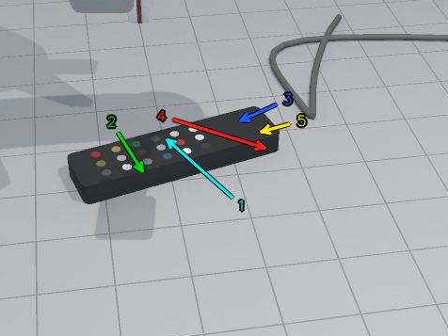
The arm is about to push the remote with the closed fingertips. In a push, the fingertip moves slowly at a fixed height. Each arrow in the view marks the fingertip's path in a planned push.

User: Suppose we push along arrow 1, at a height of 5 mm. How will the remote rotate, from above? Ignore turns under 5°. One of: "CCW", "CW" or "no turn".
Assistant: CCW
